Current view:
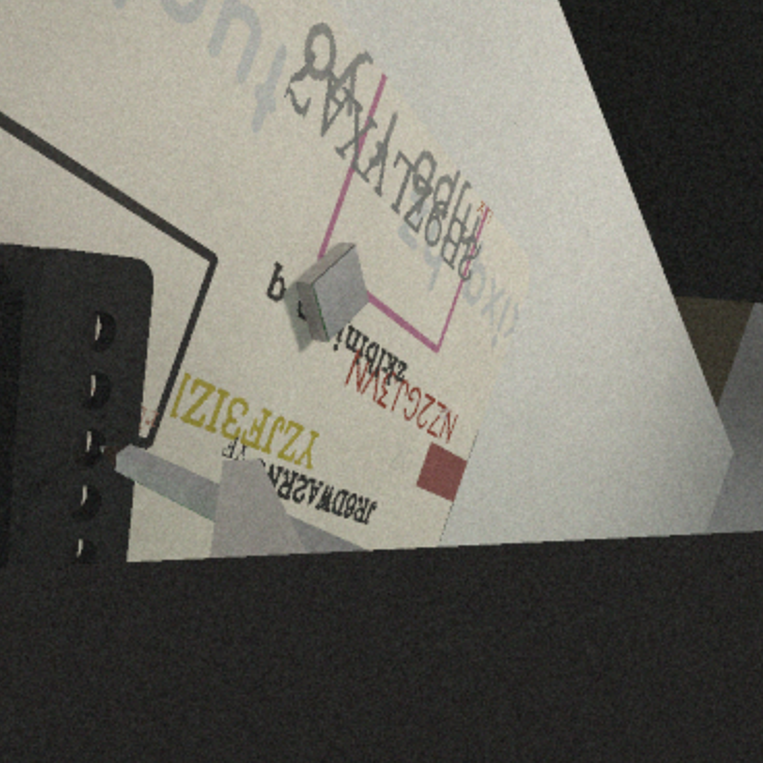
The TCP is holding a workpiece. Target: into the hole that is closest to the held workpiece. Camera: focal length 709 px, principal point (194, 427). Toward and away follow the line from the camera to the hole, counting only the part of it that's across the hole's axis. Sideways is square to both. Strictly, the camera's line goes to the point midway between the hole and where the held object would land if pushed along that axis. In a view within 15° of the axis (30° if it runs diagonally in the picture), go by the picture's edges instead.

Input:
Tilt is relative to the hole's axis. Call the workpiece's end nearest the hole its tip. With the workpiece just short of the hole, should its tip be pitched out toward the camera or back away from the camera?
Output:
Out toward the camera

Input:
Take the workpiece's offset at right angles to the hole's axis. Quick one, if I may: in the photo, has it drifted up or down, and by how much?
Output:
Up, 1 mm

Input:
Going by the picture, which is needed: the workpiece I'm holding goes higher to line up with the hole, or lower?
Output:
lower

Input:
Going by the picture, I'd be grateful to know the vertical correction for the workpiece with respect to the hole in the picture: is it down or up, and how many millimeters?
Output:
Down, 1 mm

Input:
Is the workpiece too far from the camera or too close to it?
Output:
Too close to the camera, by 1 mm.
